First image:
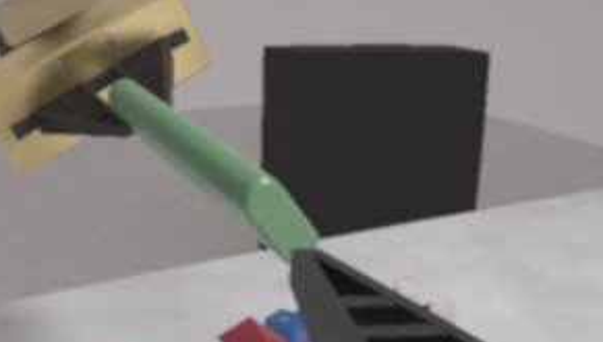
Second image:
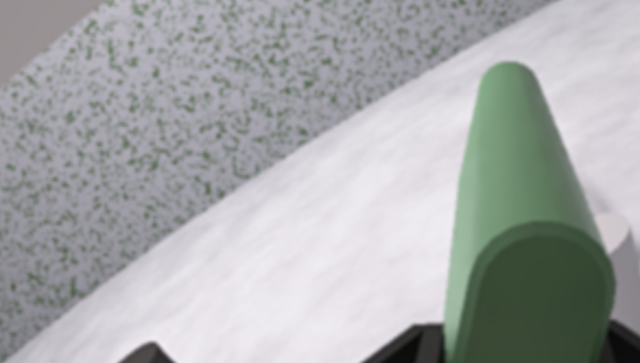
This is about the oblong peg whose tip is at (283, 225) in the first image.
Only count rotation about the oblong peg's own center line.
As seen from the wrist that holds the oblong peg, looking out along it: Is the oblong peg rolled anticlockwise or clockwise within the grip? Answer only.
clockwise

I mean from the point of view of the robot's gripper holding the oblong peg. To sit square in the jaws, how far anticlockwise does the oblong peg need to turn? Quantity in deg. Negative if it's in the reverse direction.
+13

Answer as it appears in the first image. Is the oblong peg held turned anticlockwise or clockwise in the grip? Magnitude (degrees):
anticlockwise, 13°

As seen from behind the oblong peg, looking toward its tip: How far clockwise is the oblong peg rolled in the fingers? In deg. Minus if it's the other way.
+13
